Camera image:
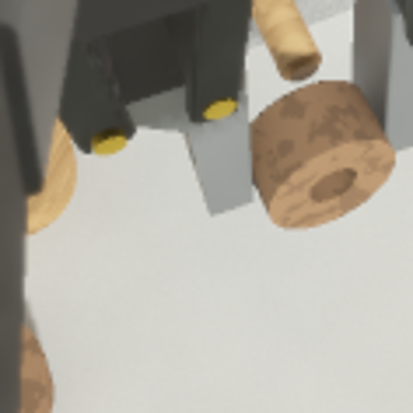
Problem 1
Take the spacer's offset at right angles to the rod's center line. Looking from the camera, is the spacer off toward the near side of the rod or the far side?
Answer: Near side

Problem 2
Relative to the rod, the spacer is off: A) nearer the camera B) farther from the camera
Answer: A

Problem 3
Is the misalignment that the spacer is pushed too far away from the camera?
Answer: No

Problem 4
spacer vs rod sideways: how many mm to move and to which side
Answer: 3.8 mm, right

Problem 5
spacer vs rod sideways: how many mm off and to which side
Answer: 3.8 mm, left

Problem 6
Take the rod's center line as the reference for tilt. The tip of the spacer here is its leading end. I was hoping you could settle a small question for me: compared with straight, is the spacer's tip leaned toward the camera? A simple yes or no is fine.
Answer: No
